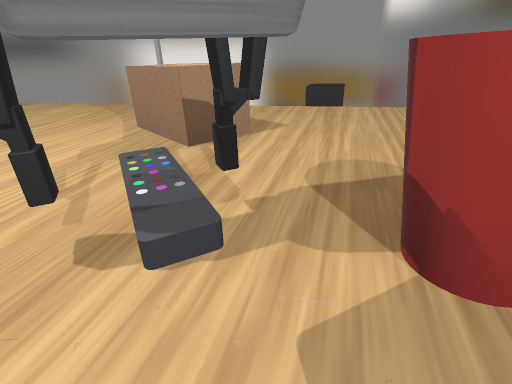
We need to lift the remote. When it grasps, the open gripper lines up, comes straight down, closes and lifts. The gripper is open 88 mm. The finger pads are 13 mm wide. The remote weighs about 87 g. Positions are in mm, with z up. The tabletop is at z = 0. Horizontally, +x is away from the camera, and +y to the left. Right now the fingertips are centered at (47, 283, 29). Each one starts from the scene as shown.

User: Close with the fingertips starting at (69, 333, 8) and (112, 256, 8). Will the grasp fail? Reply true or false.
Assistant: false

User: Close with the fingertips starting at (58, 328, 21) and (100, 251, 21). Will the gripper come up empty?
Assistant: Yes

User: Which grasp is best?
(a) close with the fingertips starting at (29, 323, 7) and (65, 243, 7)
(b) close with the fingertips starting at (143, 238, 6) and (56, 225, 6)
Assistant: (a)
